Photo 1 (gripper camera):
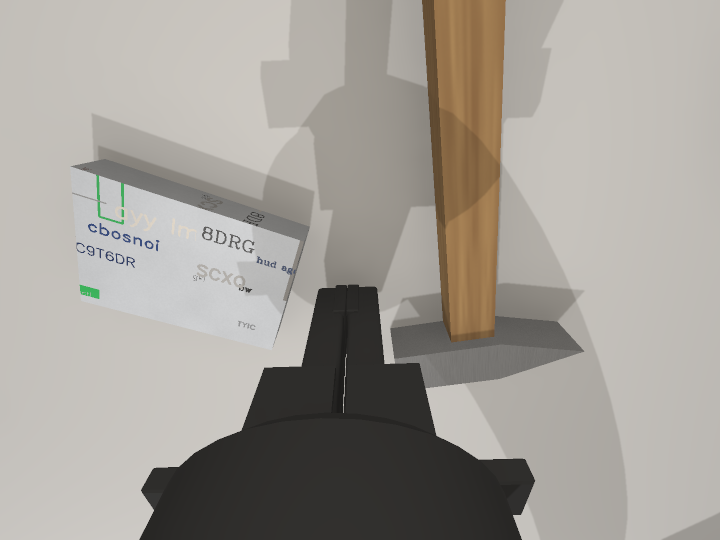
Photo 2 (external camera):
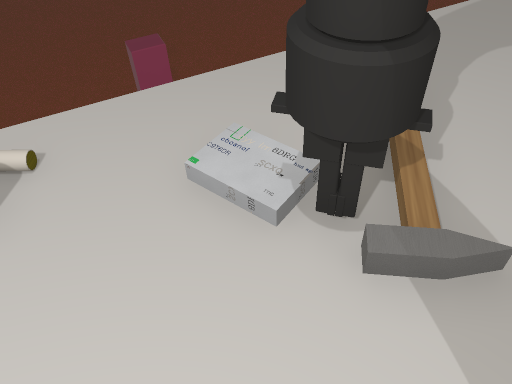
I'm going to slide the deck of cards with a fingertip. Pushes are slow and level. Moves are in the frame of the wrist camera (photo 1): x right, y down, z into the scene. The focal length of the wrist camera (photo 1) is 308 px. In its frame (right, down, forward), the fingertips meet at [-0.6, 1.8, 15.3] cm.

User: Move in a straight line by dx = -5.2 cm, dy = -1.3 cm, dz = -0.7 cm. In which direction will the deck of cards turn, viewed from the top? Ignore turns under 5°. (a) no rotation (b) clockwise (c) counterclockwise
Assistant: a

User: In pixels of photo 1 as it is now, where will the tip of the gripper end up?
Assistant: [238, 279]

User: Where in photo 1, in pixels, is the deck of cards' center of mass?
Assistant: [196, 263]

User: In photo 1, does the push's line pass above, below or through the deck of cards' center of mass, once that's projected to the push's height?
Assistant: Through it

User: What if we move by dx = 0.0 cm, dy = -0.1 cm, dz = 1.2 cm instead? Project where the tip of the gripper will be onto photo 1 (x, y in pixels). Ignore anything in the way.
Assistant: [349, 301]
